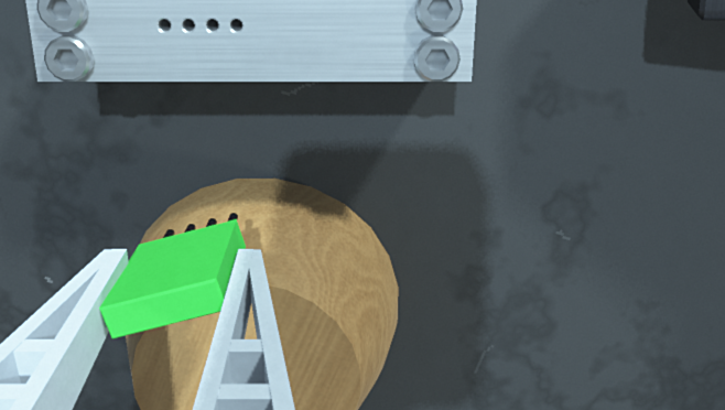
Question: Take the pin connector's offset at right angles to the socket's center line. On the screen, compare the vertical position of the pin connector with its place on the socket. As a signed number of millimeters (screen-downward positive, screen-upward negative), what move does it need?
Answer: -31.1 mm
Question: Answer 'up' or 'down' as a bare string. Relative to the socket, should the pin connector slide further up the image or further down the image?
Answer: up
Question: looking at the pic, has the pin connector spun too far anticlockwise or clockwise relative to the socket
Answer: anticlockwise
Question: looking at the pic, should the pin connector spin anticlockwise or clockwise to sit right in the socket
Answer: clockwise
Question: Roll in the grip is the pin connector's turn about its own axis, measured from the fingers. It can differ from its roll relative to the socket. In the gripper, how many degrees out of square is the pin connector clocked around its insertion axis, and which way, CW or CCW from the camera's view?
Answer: 15° CCW
